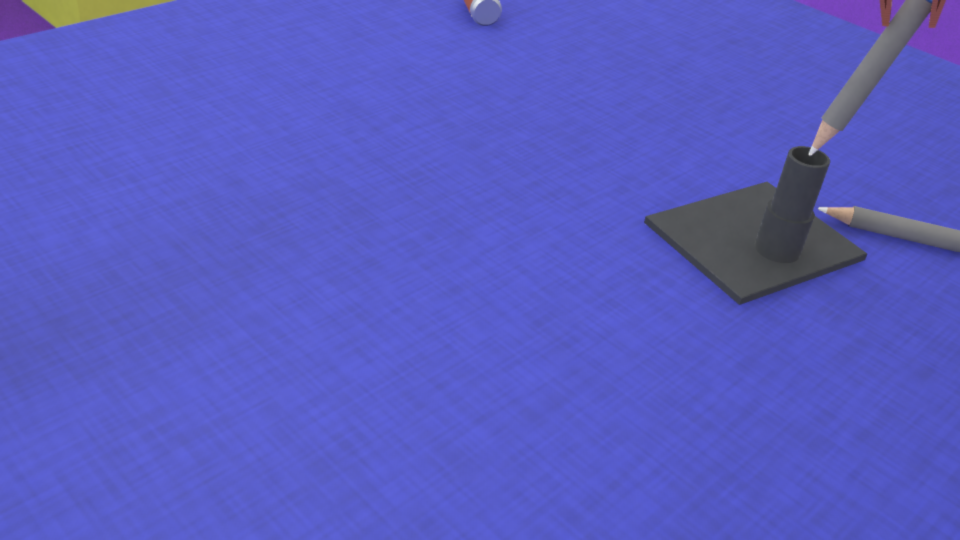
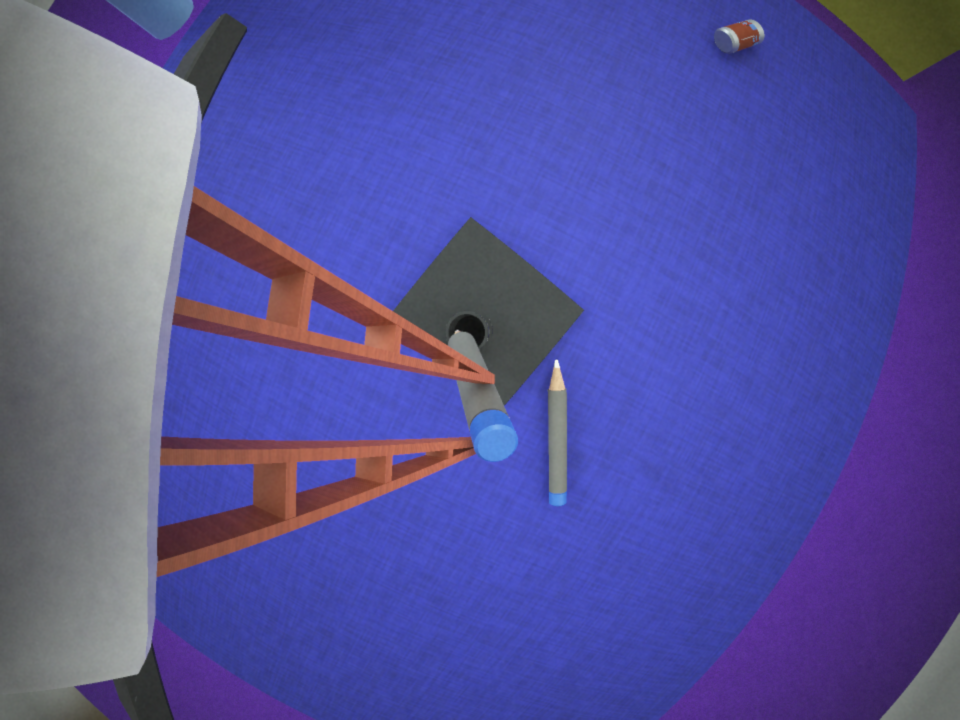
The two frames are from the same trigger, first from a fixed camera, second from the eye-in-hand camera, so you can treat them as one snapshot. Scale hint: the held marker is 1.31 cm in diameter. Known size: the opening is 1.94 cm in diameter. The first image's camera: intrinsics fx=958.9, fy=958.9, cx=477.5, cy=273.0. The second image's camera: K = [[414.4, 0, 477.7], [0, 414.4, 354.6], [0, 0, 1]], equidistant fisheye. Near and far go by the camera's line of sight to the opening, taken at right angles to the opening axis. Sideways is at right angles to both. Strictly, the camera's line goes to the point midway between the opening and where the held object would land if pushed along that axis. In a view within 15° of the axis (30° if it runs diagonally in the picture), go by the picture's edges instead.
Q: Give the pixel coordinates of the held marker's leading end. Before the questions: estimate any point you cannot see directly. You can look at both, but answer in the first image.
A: (809, 155)
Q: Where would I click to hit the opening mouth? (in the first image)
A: (809, 156)
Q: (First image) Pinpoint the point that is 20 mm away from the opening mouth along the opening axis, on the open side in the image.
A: (820, 124)
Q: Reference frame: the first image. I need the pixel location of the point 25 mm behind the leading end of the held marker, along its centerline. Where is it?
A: (837, 116)
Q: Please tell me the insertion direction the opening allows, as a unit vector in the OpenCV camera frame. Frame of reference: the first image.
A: [-0.08, 0.79, 0.61]
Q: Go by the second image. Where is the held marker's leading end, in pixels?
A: (457, 331)
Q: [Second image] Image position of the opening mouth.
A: (466, 332)
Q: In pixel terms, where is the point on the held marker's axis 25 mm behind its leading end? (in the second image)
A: (462, 348)
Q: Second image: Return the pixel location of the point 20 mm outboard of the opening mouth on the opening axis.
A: (463, 333)
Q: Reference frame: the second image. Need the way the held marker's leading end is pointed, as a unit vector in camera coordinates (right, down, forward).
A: [-0.15, -0.36, 0.92]
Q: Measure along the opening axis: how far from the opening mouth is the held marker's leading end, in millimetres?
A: 3 mm
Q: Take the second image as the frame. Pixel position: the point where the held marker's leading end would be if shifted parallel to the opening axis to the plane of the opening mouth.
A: (457, 331)
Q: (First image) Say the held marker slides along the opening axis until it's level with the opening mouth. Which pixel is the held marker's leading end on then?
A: (807, 160)
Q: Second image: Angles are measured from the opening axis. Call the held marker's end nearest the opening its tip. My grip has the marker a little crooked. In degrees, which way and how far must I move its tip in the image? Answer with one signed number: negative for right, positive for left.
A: -11°
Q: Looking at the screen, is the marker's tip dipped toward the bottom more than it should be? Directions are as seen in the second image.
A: No
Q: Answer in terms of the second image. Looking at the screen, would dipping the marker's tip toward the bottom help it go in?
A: Yes
